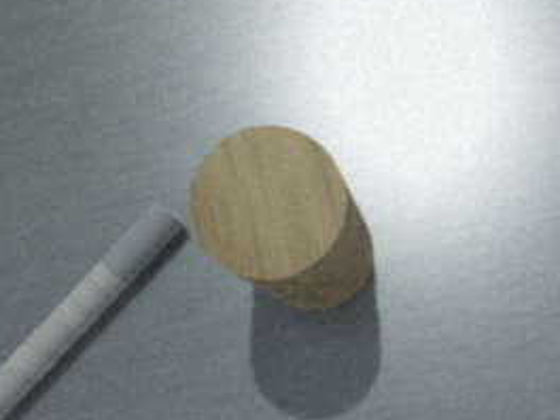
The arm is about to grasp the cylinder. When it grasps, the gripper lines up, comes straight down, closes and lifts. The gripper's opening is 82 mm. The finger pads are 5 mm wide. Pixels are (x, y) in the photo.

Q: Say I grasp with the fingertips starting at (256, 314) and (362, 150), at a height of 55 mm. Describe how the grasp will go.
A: It's held firmly, and lifts cleanly.
